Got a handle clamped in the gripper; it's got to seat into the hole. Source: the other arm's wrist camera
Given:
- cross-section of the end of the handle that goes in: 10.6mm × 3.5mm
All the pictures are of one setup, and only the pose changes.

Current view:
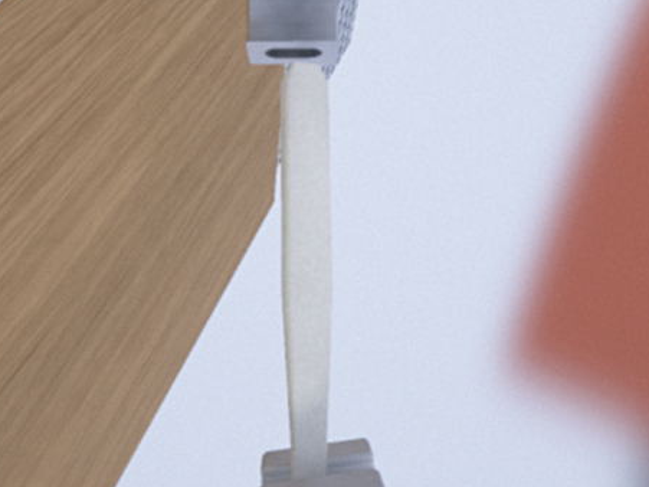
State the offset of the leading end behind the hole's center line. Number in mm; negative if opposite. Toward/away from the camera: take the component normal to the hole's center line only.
-1.5

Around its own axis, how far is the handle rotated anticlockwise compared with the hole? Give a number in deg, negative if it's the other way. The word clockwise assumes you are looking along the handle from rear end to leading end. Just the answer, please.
-21.3

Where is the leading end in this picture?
(304, 64)

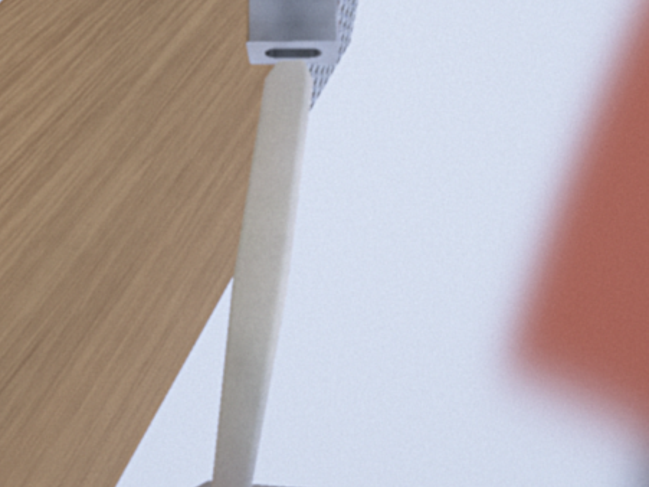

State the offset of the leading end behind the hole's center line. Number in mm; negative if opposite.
-2.7

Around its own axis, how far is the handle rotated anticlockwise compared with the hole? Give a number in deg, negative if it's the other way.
21.5

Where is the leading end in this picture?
(291, 62)

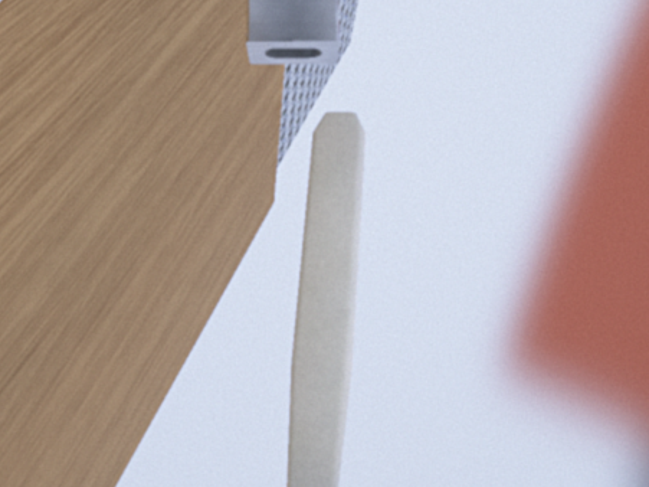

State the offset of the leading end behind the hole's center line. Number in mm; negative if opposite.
-6.1

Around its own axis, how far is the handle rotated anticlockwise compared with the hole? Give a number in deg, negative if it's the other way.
17.8

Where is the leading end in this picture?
(340, 113)

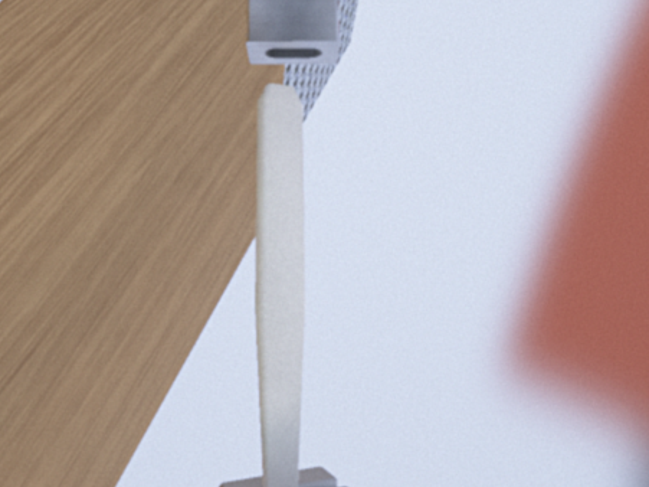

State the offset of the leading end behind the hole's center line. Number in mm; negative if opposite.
4.4

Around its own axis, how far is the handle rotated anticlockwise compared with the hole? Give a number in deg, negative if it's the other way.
-26.9

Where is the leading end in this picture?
(280, 86)

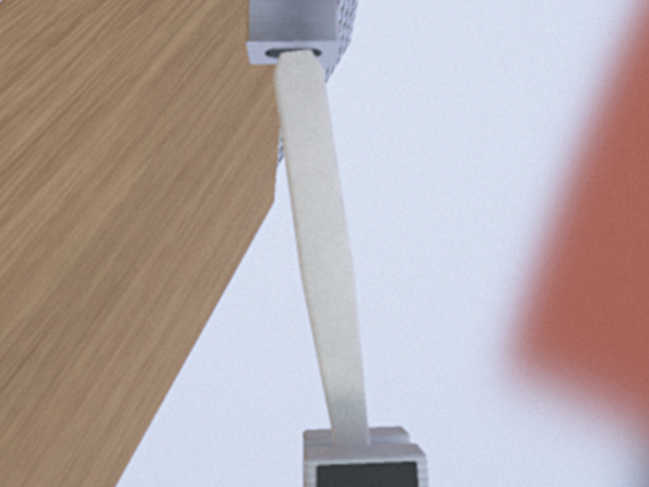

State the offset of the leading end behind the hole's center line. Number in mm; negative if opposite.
-4.3

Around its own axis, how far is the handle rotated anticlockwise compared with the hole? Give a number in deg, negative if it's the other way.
0.0

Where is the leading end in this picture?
(295, 52)

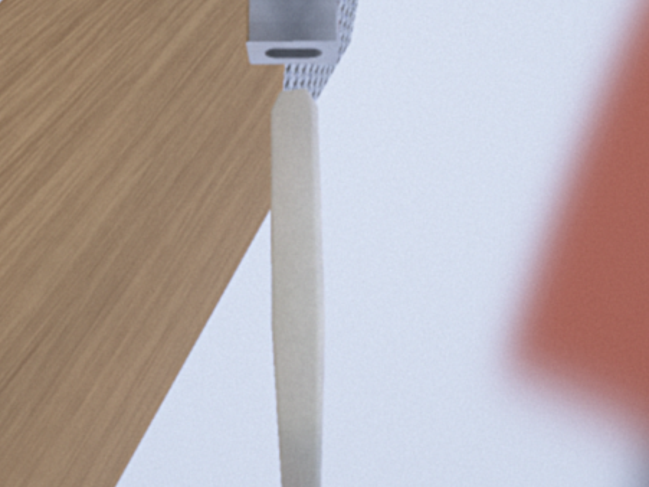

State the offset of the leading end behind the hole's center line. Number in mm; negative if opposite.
0.0

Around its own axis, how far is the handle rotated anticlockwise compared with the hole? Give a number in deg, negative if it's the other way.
22.4

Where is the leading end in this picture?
(293, 91)

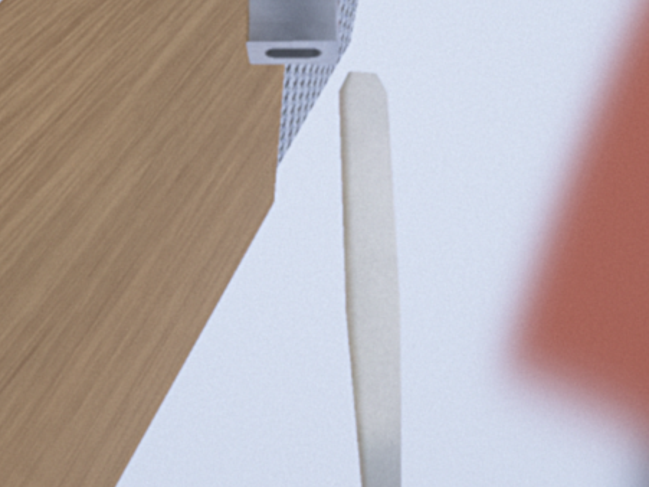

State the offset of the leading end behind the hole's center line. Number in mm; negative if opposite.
-5.1

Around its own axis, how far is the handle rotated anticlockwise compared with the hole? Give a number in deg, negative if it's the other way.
-18.7

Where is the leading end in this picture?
(362, 73)
